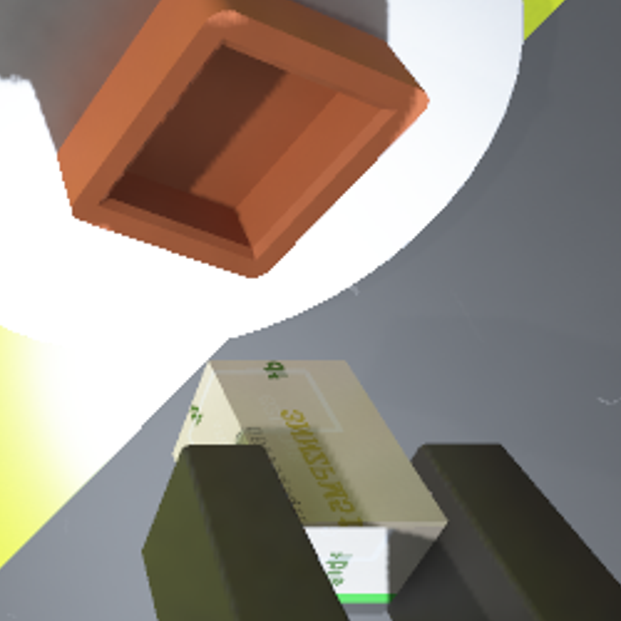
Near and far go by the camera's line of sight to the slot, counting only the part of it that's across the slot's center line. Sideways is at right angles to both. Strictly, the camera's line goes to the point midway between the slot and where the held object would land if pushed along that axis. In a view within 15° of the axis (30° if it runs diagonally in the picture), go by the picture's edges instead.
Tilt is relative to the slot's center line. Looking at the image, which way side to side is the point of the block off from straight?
Left
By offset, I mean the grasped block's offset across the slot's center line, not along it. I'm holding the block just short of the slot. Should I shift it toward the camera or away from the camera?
I should shift it toward the camera.
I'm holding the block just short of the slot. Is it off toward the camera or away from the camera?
It's off away from the camera.
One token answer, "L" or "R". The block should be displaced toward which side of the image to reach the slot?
R
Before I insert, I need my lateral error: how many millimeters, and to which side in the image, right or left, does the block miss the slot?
9.1 mm, left
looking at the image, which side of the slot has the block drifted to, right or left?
left
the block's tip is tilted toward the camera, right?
no
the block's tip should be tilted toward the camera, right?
yes
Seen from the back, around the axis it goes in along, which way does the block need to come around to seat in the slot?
Clockwise
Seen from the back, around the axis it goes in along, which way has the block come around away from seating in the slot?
Counterclockwise
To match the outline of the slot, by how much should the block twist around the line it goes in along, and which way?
Clockwise, 20.7°.
